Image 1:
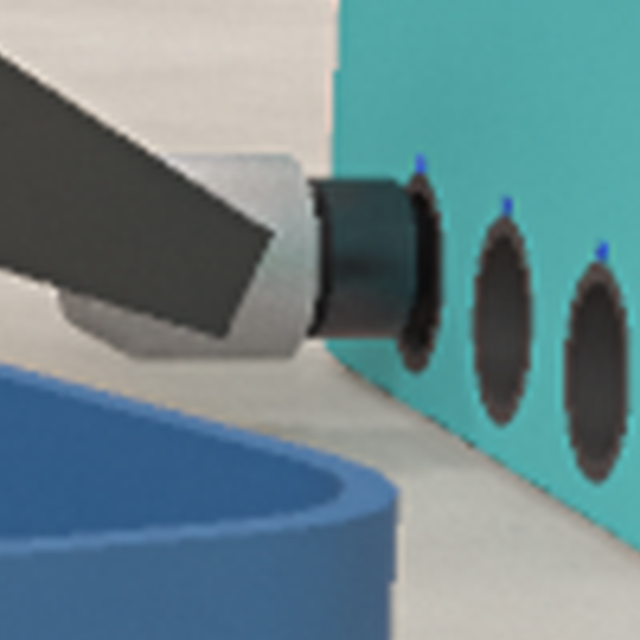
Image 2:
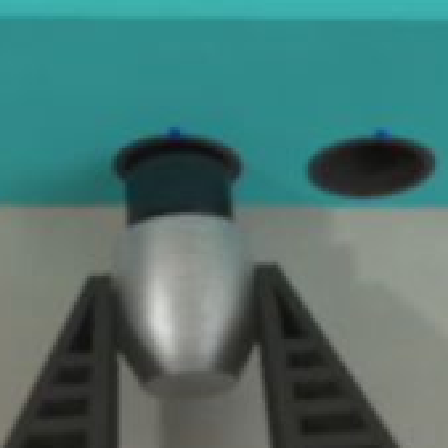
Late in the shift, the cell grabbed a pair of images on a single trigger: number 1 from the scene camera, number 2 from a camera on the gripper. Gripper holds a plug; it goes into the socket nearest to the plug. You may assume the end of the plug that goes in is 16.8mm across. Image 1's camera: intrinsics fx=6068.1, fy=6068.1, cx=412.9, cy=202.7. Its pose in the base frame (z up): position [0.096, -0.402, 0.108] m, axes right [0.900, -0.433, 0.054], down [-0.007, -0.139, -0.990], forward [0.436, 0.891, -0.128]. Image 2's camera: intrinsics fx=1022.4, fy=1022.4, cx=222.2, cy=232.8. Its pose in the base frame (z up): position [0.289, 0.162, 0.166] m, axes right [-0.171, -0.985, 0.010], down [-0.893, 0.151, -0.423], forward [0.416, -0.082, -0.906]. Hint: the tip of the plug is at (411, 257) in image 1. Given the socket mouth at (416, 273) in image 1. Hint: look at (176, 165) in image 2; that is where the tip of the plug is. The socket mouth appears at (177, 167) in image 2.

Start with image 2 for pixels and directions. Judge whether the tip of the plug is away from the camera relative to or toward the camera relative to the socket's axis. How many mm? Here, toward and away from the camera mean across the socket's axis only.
1.6 mm toward
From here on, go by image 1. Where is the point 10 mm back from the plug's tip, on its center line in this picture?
(320, 257)
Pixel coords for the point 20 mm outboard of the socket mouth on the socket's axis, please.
(228, 271)
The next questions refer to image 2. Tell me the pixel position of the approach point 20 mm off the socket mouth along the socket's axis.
(175, 282)
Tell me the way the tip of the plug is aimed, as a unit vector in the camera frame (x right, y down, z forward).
[-0.07, -0.90, 0.42]
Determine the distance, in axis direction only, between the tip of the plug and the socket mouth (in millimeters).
0.6
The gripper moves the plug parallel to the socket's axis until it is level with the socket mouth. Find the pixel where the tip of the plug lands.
(176, 162)
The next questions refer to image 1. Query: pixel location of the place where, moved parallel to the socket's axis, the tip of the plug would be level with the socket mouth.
(417, 257)
